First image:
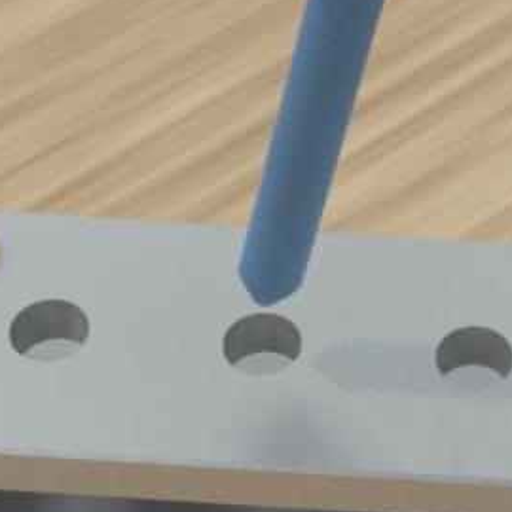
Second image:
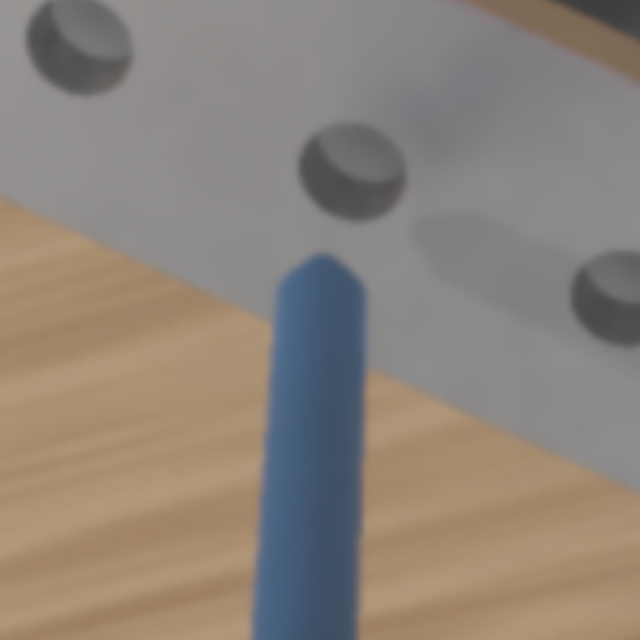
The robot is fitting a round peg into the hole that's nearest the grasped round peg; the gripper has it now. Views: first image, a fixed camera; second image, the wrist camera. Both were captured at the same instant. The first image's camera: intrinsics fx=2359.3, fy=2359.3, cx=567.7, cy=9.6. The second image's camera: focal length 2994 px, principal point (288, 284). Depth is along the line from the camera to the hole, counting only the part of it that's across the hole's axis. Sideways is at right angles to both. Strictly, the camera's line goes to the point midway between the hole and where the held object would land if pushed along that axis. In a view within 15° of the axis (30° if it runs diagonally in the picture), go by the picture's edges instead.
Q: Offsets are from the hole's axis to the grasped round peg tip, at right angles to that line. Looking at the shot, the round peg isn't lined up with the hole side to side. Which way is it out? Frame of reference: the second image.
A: Right
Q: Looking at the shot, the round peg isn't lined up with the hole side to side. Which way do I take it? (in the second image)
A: Left
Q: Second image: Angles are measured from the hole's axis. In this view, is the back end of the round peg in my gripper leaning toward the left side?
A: No
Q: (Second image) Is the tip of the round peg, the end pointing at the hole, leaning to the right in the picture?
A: No
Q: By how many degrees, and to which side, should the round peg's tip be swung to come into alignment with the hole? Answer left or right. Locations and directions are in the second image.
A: 11.4 degrees, right
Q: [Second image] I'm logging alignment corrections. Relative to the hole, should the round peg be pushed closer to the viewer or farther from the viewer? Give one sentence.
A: It should be pushed closer to the viewer.
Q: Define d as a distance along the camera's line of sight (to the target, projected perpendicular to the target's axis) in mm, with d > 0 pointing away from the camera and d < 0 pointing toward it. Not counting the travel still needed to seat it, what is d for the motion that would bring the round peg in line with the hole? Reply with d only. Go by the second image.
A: -1.8
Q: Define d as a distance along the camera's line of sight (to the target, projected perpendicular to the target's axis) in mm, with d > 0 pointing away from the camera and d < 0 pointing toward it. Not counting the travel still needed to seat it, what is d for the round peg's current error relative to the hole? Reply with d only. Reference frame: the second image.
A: 1.8
